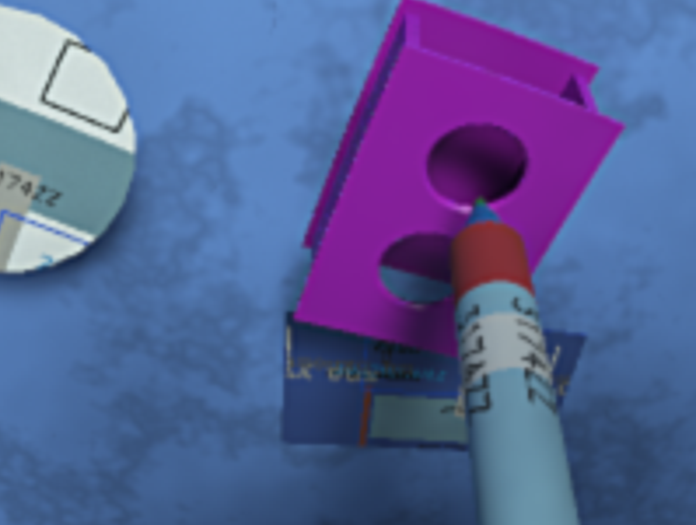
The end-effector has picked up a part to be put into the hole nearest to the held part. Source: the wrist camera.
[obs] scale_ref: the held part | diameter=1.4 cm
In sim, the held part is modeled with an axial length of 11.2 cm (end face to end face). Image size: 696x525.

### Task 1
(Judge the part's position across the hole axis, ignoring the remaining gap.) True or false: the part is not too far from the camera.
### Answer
False
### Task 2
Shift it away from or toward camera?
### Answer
Toward
